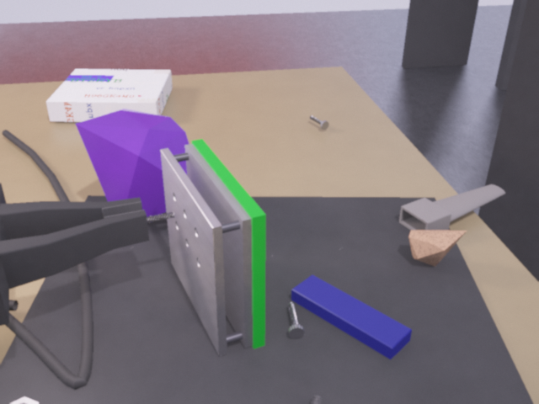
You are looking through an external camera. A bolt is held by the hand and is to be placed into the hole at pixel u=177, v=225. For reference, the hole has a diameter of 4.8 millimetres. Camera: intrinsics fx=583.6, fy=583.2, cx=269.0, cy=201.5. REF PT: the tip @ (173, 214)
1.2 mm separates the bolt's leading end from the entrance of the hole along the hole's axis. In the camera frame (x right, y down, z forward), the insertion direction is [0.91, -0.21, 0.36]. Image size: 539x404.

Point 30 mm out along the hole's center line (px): (129, 236)
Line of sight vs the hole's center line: 78°
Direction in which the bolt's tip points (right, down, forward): [0.93, -0.18, 0.31]
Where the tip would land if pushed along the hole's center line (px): (175, 214)
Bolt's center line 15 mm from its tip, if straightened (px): (150, 219)
